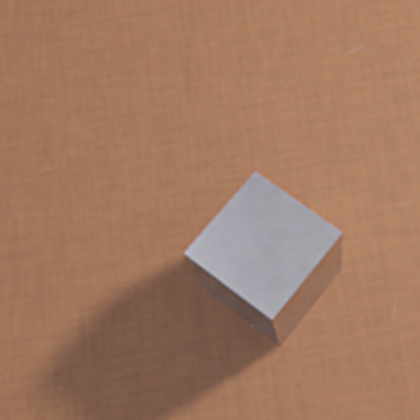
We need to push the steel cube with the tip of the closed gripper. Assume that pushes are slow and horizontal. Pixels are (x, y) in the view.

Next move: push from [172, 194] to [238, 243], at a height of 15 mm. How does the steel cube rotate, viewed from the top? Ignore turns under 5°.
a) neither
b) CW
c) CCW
a
